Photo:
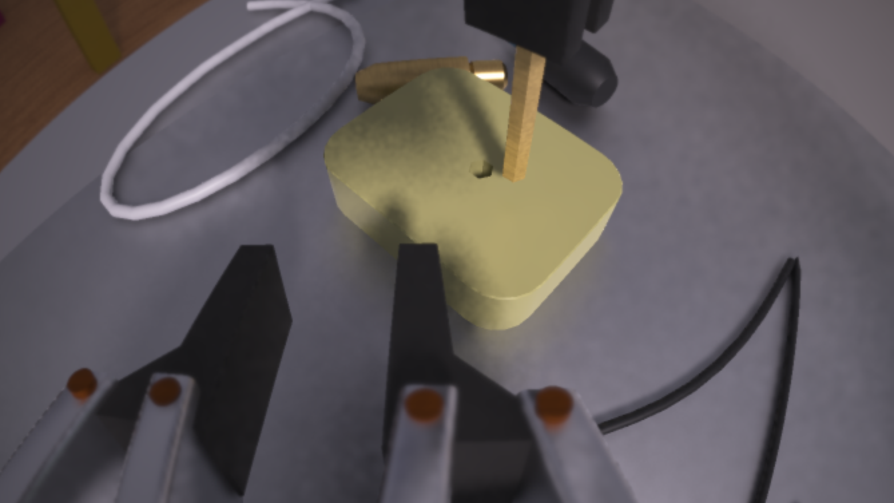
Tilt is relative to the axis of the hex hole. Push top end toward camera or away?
away

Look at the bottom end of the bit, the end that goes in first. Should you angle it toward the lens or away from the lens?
toward

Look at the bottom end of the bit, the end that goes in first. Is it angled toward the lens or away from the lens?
away

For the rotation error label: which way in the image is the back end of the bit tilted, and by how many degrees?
Left, 2°

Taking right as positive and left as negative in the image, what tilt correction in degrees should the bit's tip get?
-2°

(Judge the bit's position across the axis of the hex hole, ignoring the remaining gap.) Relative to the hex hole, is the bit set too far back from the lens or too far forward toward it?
Too far forward toward the lens, 5.6 mm.

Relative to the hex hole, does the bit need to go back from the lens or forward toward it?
Back from the lens, 5.6 mm.

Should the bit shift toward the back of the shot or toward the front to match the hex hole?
Toward the back

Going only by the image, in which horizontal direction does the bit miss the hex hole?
Rightward

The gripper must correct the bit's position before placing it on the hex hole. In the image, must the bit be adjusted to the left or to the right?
To the left

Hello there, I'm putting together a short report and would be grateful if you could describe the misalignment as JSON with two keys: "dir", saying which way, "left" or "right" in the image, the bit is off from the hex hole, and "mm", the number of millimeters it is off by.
{"dir": "right", "mm": 8.6}
